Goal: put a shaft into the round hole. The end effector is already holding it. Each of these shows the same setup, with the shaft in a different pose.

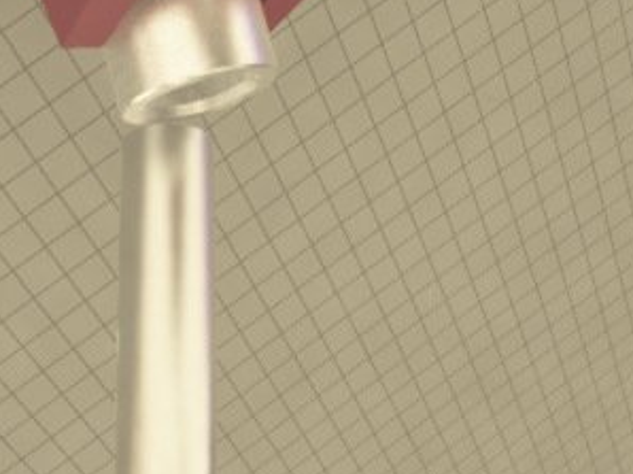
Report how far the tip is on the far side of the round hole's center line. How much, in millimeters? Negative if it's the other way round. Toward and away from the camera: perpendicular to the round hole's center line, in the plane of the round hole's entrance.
14.1
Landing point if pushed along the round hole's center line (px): (163, 128)
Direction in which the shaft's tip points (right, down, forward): [0.01, -0.96, 0.26]

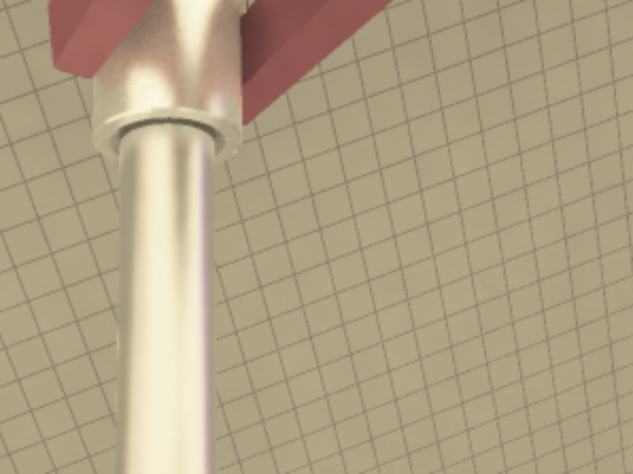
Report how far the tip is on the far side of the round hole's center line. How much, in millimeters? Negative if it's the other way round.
0.1
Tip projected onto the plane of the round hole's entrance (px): (167, 143)
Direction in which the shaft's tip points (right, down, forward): [0.01, -0.96, 0.26]

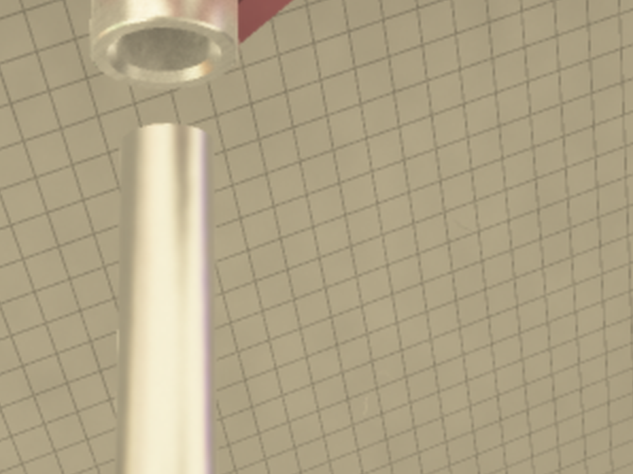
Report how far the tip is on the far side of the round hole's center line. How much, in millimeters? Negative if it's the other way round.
1.8
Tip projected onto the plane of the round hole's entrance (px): (168, 62)
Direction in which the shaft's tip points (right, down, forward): [0.01, -0.96, 0.26]

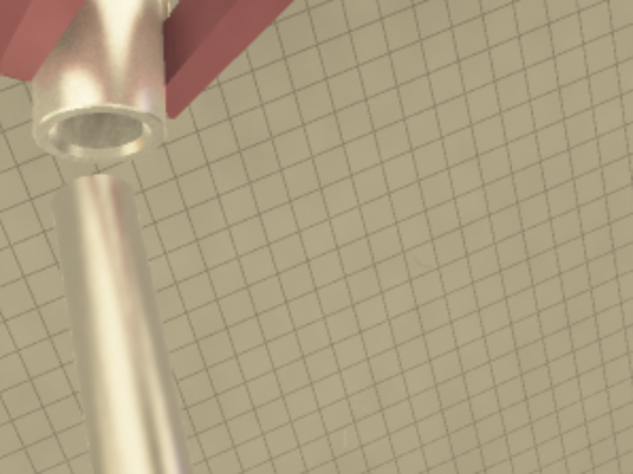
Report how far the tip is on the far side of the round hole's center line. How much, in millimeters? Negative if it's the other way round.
1.0
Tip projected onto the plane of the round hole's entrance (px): (92, 139)
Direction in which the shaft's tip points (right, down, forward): [-0.17, -0.83, 0.53]

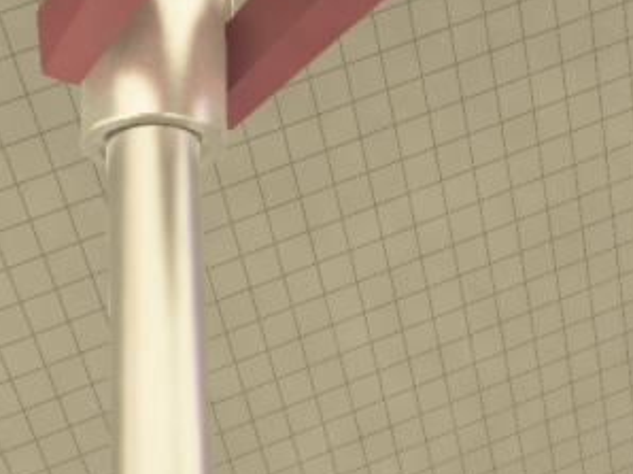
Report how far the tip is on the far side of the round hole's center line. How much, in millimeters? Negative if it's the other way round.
-2.3
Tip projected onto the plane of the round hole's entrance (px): (153, 142)
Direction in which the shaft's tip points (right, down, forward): [-0.03, -0.96, 0.28]

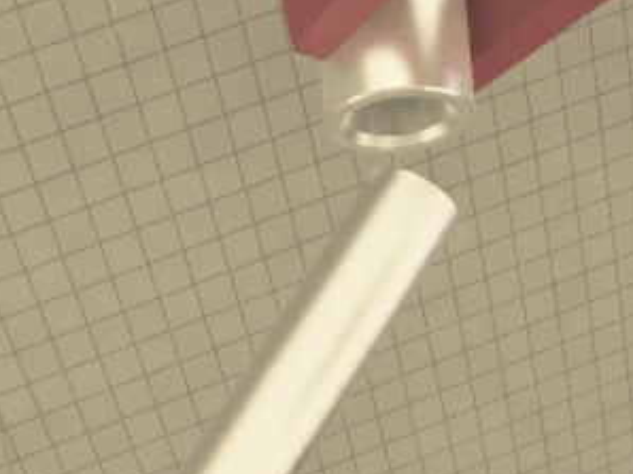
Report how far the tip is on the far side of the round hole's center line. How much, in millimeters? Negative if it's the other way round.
-5.3
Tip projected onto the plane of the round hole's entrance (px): (408, 108)
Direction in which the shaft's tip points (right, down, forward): [0.55, -0.82, 0.18]

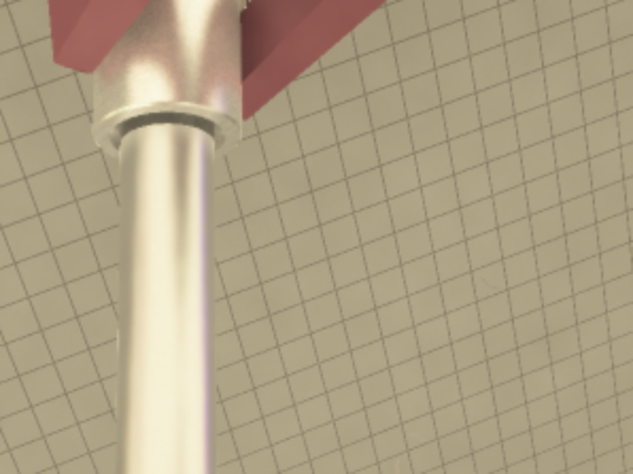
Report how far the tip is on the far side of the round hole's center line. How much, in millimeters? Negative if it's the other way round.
0.0
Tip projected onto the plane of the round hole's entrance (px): (167, 138)
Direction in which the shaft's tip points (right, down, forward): [0.01, -0.96, 0.26]

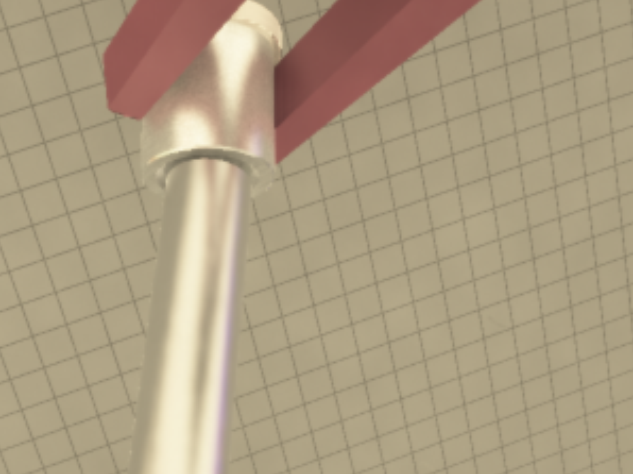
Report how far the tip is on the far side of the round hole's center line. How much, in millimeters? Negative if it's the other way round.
-5.0
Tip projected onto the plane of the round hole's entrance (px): (209, 166)
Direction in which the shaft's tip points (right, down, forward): [0.11, -0.87, 0.47]
